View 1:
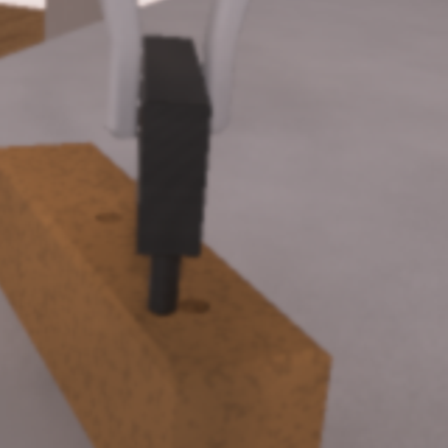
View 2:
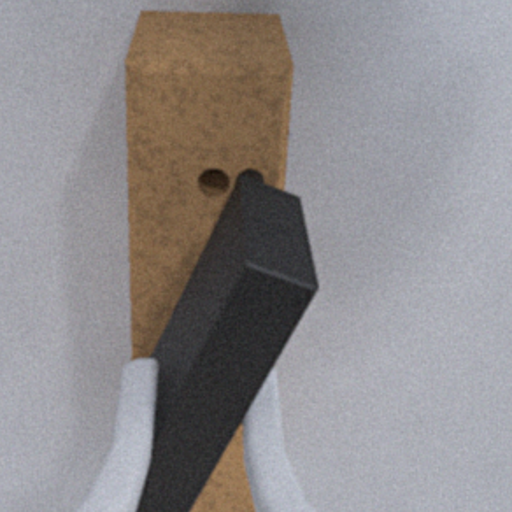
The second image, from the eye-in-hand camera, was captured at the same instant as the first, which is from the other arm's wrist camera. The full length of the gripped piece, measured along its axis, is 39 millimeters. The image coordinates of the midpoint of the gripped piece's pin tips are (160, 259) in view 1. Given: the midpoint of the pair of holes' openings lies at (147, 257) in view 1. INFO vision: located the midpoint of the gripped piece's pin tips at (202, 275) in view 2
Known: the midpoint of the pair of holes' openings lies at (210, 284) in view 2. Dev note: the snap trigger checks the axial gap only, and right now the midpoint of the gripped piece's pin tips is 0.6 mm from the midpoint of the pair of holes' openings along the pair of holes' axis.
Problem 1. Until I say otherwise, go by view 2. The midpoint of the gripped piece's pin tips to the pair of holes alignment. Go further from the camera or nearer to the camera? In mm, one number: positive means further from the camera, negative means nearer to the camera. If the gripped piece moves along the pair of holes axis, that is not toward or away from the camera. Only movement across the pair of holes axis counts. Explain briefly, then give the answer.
View 2: leading end at (202, 275), pair of holes at (210, 284)
View 1: leading end at (160, 259), pair of holes at (147, 257)
Let g be the gap along the axis, d the offset away from view 2's camera, and s the offset to the right in view 2
s ≈ -1.5 mm
In view 2 it looks -1.8 mm out along the axis: 0.57 g + 0.82 d + 0.01 s = -1.8
In view 1 it looks -0.2 mm out along the axis: 0.91 g + 0.37 d - 0.16 s = -0.2
Solving: g = 0.6 mm, d = -2.6 mm
Final answer: +2.6

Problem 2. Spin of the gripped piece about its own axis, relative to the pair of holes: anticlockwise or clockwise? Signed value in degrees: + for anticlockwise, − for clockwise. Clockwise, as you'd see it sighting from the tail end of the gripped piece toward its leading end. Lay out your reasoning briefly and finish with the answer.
Across its leading end, its midline runs from (190, 270) to (214, 279)
Matched to the pair of holes, that would run from (189, 274) to (215, 275)
So it's rolled about 21° clockwise
Final answer: -21

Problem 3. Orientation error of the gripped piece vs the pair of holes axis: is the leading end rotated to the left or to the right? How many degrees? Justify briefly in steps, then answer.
Leading end at (202, 275)
30 mm back along its center line: (200, 385)
If it were straight, that would be at (200, 385)
The difference has a component of 0.0 px to the right
At about 6.42 px/mm, that's 0.0 / 6.42 = 0.0 mm
Its tail end leans asin(0.0 / 30) = 0° that way
Final answer: 0°

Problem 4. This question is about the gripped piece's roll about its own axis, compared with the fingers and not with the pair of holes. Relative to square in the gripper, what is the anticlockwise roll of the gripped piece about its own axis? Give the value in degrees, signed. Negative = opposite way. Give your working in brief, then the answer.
Across its leading end, its midline runs from (190, 270) to (214, 279)
Square in the fingers, that would run from (189, 274) to (215, 275)
So it's rolled about 21° clockwise
Final answer: -21
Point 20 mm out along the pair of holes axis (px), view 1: (153, 162)
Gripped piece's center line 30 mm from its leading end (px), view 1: (169, 112)
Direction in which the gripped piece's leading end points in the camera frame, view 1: [-0.11, 0.94, 0.31]
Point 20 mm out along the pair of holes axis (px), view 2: (210, 353)
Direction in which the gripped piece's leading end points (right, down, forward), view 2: [0.00, -0.42, 0.91]
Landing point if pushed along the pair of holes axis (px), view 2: (202, 273)
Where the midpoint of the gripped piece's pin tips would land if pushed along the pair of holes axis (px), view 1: (159, 261)
